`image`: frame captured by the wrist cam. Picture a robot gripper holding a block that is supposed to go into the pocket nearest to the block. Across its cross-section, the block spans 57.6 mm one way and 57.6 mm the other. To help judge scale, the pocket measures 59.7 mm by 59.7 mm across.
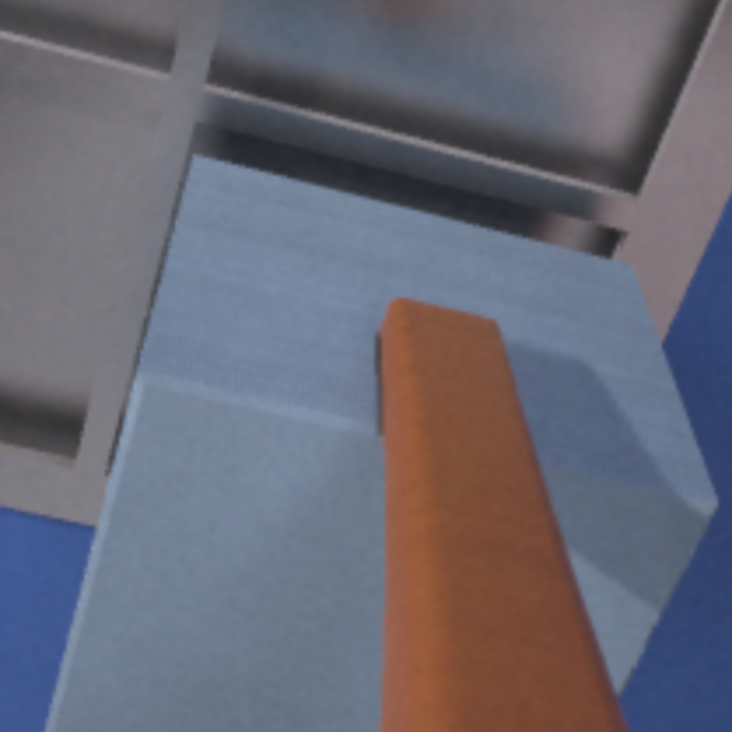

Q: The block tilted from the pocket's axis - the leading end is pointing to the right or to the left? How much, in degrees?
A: 0 deg
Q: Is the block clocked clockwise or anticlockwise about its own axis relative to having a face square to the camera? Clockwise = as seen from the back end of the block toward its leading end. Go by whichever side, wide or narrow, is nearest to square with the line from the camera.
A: clockwise
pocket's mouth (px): (354, 359)
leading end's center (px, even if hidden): (354, 387)
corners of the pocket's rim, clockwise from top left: (195, 120), (629, 231), (489, 561), (104, 475)
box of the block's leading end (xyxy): [110, 158, 622, 582]
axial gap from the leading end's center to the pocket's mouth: 8 mm
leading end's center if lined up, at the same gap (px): (354, 392)
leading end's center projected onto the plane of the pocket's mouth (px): (354, 354)
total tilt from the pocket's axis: 0 deg
